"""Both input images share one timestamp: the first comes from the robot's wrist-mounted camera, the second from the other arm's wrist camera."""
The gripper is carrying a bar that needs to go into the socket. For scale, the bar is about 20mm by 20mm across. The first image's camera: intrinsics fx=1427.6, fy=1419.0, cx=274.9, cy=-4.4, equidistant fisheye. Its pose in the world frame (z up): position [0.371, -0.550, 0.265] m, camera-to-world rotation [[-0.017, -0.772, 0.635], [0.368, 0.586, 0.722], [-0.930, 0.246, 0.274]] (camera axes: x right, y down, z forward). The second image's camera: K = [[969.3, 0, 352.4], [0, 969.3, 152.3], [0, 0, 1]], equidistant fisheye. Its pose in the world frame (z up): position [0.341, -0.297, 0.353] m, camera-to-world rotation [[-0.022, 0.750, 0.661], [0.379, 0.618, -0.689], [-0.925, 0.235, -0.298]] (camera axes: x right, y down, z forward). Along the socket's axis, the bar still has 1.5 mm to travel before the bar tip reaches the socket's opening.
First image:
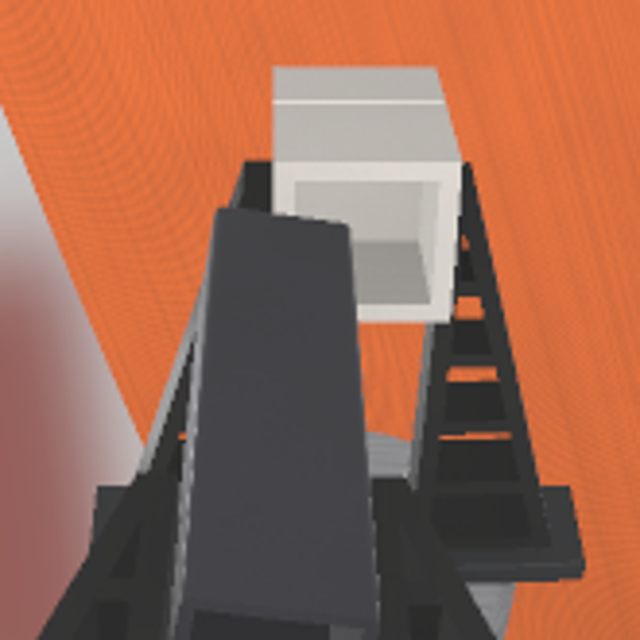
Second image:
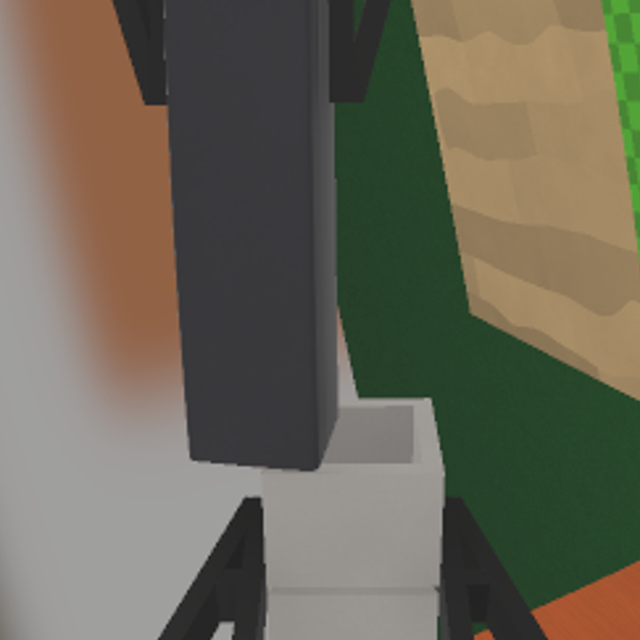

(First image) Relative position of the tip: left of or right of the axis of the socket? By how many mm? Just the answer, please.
13.8 mm left

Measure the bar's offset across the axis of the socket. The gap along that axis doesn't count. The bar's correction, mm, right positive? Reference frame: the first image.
13.8 mm

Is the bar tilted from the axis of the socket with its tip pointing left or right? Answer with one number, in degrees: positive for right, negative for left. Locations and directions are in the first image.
1

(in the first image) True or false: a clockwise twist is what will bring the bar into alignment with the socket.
False

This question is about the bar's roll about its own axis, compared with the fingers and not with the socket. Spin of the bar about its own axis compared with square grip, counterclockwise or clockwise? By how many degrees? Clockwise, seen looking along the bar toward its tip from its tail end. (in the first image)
9 deg clockwise

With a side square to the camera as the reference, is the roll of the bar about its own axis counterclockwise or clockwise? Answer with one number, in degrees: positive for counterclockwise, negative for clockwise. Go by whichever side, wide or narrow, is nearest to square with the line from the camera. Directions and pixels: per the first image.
-8

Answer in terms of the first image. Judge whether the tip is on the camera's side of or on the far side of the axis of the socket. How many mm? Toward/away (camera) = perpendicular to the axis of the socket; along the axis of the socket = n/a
3.0 mm to the far side

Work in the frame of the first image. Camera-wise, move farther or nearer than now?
Nearer
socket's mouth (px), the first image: (365, 244)
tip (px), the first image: (273, 272)
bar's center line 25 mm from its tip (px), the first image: (271, 370)
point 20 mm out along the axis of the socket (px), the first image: (373, 315)
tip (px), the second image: (266, 435)
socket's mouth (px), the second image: (352, 433)
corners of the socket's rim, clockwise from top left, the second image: (291, 406), (414, 406), (422, 463), (283, 463)
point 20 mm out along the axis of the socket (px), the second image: (352, 317)
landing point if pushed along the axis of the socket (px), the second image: (267, 444)
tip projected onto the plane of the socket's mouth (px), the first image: (273, 267)

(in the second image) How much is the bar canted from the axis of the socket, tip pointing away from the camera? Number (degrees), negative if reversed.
1

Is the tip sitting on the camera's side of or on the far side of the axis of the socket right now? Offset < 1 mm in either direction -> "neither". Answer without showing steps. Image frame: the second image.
camera's side

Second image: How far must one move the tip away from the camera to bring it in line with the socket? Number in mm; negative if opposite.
3.4
